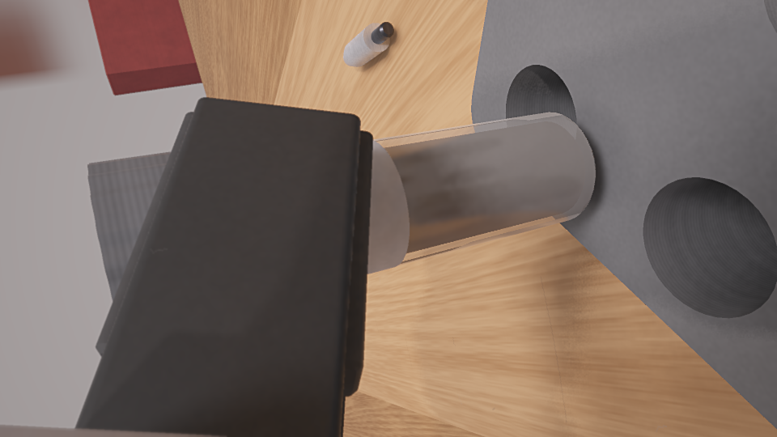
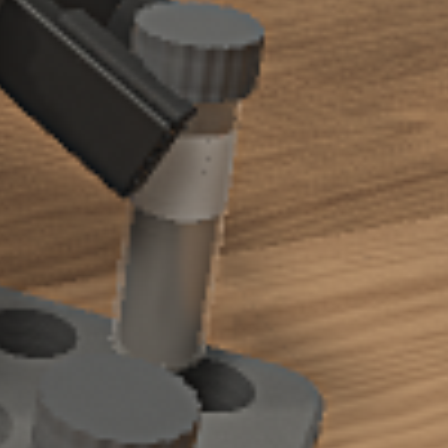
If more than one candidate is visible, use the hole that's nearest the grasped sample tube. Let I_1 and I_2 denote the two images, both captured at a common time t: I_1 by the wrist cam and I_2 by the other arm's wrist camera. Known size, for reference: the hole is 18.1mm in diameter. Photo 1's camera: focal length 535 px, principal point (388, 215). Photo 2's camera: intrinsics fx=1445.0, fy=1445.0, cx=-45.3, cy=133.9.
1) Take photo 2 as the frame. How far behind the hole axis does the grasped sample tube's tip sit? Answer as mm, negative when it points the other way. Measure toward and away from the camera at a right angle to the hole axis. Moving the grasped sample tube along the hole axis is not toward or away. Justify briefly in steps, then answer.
Photo 2: tip at (157, 347), hole at (204, 384)
Photo 1: tip at (557, 166), hole at (538, 120)
Let g be the gap along the axis, d the offset away from photo 2's camera, and s the offset to the right in photo 2
s ≈ -9.4 mm
In photo 2 it looks 4.7 mm out along the axis: 0.86 g + 0.51 d + 0.01 s = 4.7
In photo 1 it looks 7.7 mm across the axis (down is positive): 0.9 d - 0.44 s = 7.7
Solving: g = 3.2 mm, d = 4.0 mm
Answer: +4.0
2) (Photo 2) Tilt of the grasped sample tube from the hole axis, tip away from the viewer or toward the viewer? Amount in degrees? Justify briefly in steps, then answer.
If it were straight, the grasped sample tube would be seen about 60° from end-on
It's seen about 57° from end-on
Its tail end leans 60 - 57 = 3° toward the viewer, so its tip points away from the viewer
Answer: 3 degrees away
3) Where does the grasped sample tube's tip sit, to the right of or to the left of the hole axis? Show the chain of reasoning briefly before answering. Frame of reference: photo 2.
Tip at (157, 347), hole at (204, 384)
Gap along the axis ≈ 3.2 mm
Pushed straight in, it lands at (154, 362)
Its miss has a component of 52.8 px to the left
Scale that way ≈ 5.62 px/mm
Offset = 52.8 / 5.62 = 9.4 mm
Answer: left
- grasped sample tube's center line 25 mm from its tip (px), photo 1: (417, 196)
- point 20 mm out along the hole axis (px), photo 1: (434, 142)
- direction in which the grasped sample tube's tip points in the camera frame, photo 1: [0.89, -0.20, 0.41]
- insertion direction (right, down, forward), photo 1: [0.90, -0.24, 0.35]
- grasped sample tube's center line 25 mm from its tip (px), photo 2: (172, 227)
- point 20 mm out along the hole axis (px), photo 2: (222, 285)
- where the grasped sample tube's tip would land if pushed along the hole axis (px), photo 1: (573, 162)
